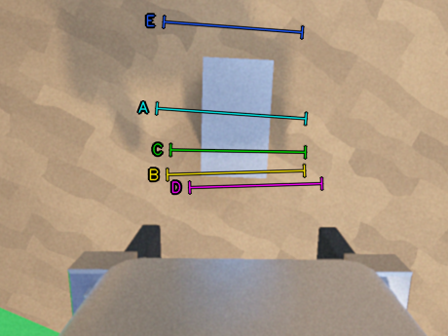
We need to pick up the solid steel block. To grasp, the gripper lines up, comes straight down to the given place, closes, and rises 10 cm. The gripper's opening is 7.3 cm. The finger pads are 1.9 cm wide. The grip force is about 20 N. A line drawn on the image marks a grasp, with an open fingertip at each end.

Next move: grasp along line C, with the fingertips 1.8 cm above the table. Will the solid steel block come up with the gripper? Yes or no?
Yes
